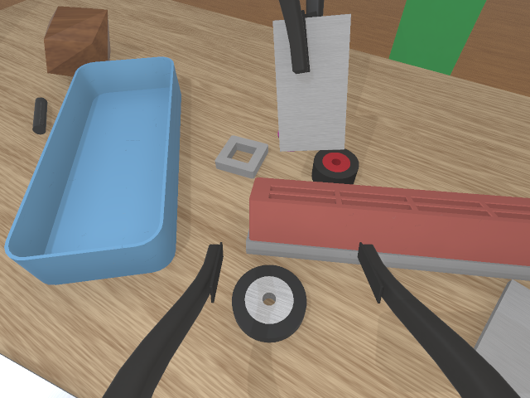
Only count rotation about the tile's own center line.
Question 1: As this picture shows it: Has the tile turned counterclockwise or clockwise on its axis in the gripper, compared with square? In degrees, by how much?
Counterclockwise, 31°
